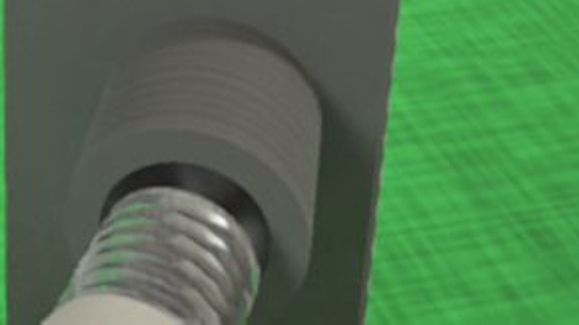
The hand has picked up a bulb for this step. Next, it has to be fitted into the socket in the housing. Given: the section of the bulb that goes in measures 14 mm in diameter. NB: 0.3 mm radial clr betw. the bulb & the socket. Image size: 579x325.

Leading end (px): (180, 253)
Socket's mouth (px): (184, 234)
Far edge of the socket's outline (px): (170, 301)
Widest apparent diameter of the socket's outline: 175 px
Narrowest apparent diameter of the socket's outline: 138 px
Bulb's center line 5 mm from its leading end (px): (162, 293)
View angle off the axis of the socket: 39°
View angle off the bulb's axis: 42°
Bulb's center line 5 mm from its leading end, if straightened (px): (171, 295)
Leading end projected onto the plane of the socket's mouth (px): (184, 235)
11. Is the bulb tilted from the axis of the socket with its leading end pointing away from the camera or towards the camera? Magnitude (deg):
Towards, 1°
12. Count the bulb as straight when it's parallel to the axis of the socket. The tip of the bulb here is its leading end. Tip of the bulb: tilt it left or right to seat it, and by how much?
Left by 8°
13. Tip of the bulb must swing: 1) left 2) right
1
